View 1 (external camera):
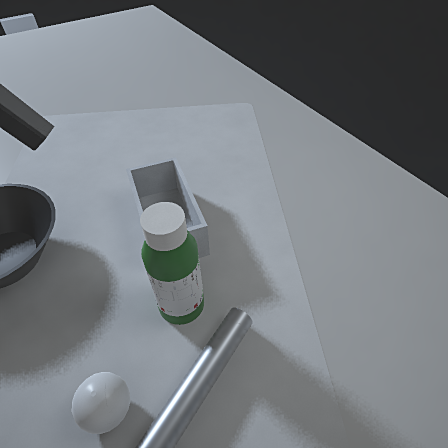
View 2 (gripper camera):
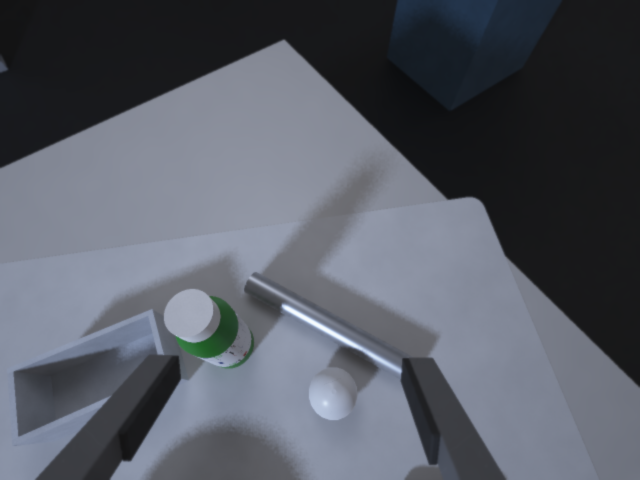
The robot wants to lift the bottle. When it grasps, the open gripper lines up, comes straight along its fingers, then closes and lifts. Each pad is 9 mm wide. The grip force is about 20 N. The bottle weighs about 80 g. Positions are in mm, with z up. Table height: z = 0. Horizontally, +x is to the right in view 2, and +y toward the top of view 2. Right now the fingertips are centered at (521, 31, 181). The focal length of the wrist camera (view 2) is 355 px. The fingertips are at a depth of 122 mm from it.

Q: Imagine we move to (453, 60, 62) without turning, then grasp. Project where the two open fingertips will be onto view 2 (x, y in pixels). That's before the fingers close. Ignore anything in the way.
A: (147, 342) and (259, 343)

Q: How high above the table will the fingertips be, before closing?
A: 62 mm

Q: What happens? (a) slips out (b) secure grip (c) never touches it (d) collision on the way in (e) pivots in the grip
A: b
